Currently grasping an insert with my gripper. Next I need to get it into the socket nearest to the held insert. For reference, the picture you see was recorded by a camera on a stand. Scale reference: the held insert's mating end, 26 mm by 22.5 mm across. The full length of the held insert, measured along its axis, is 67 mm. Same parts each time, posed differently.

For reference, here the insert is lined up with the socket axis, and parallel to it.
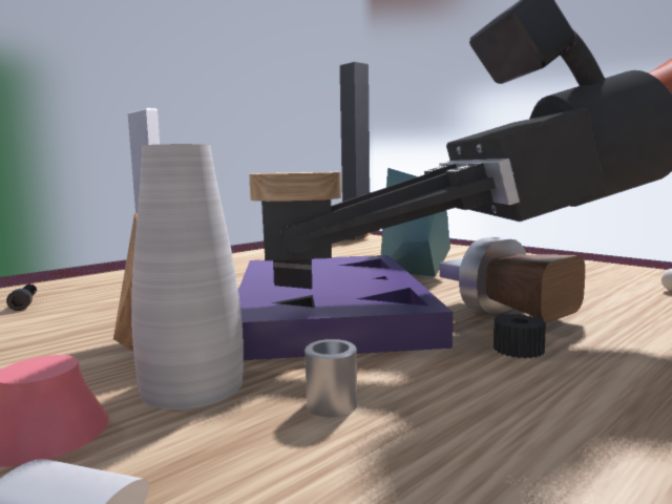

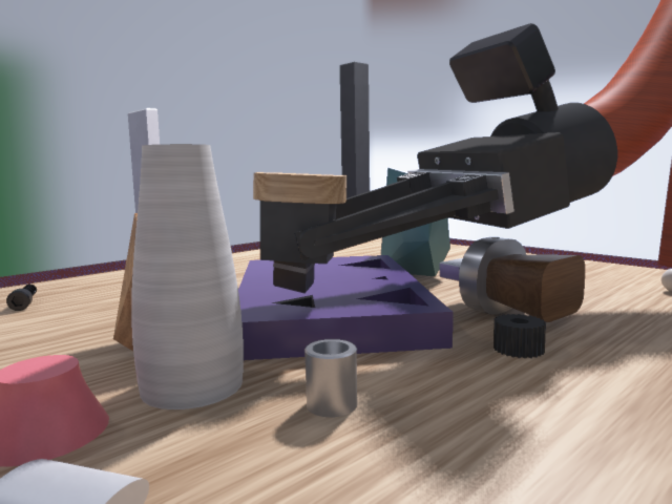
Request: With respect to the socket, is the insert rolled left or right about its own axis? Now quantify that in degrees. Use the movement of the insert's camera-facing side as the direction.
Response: Left, 14.0°
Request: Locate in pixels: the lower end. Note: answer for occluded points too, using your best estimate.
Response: (297, 287)

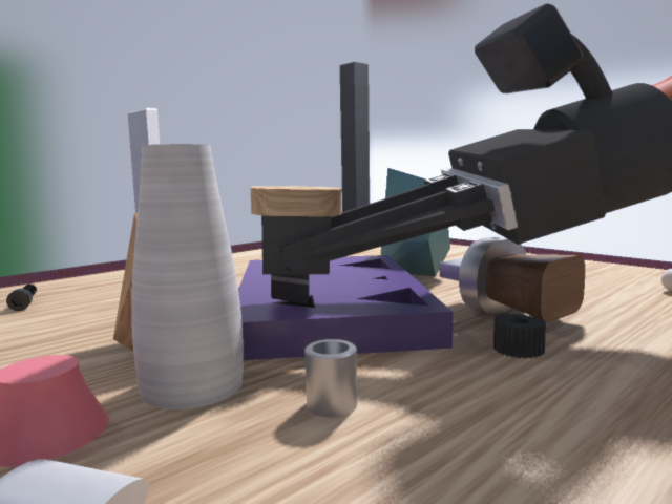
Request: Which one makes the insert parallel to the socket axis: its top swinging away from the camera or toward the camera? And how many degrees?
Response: Away, 0.2°
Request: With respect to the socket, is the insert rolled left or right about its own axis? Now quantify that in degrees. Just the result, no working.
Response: Left, 1.0°
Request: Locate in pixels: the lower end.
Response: (295, 298)

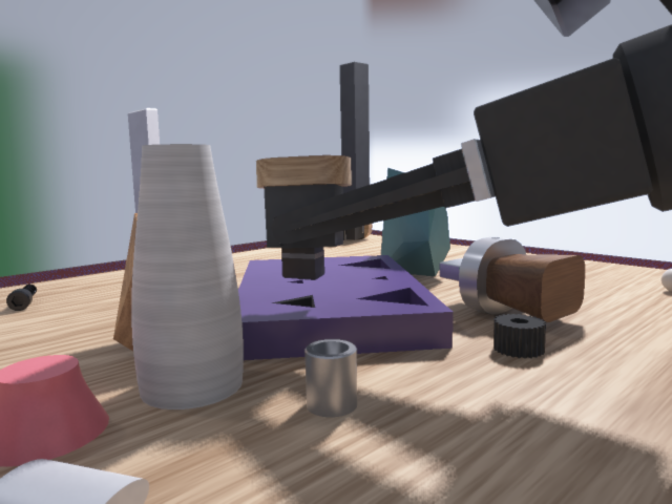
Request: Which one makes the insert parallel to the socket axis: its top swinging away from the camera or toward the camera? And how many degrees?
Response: Toward, 5.7°
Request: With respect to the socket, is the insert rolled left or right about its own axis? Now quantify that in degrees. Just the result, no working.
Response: Left, 15.5°
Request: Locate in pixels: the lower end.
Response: (307, 277)

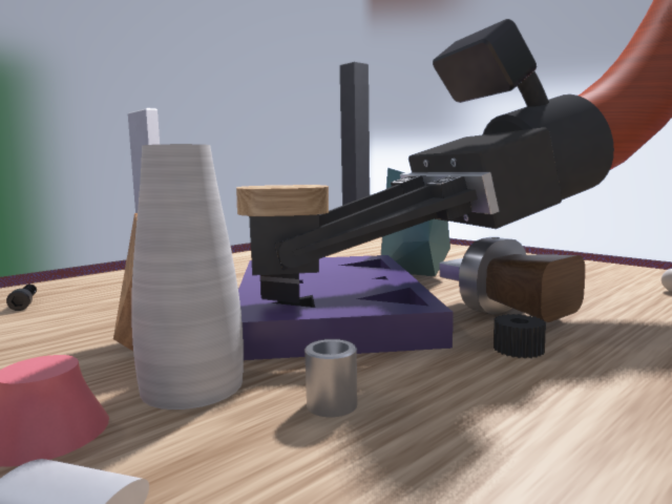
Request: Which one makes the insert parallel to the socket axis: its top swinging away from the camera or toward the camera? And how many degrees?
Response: Away, 0.7°
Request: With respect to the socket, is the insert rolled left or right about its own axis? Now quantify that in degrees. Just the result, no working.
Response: Right, 2.3°
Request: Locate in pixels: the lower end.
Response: (286, 298)

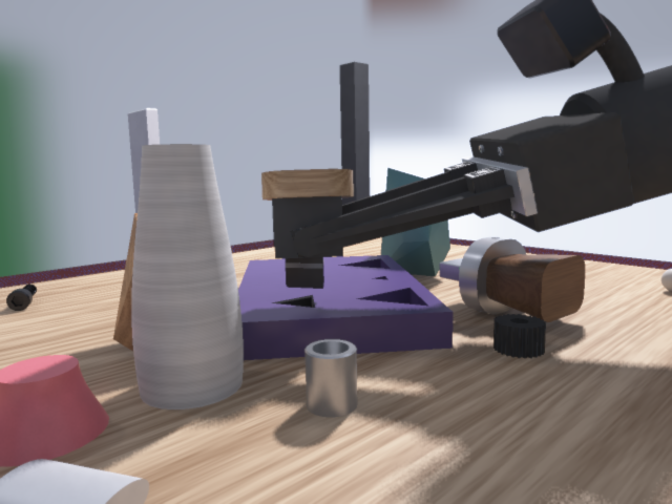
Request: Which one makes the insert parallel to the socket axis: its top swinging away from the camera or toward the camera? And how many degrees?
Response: Toward, 6.1°
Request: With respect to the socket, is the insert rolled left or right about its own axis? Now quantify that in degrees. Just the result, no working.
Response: Left, 4.8°
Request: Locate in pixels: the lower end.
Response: (311, 286)

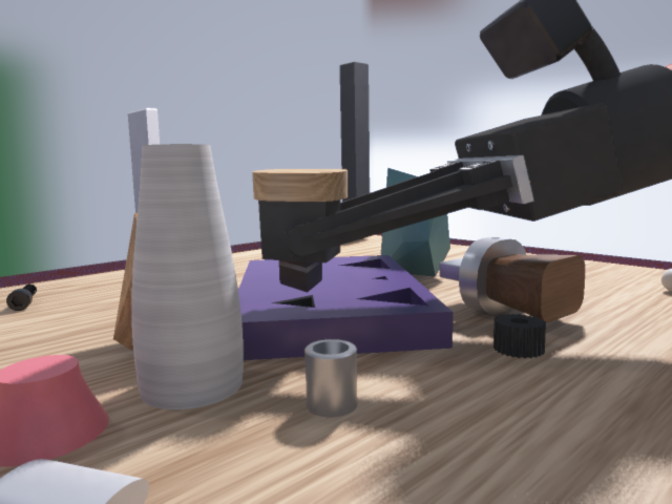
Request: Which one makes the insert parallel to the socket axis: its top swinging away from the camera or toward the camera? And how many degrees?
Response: Away, 2.9°
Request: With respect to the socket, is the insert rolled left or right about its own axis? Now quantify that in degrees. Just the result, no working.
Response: Left, 23.0°
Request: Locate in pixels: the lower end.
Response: (303, 285)

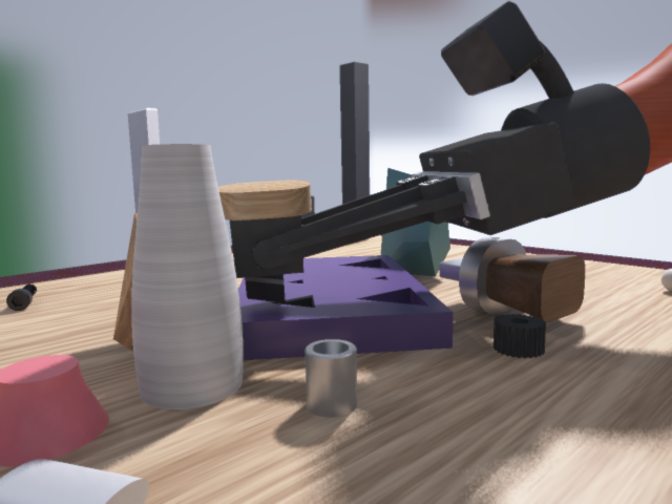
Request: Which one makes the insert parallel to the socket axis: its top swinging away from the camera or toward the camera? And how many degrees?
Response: Away, 6.3°
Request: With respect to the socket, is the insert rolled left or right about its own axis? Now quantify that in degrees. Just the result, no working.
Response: Right, 2.3°
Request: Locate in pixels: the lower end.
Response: (272, 296)
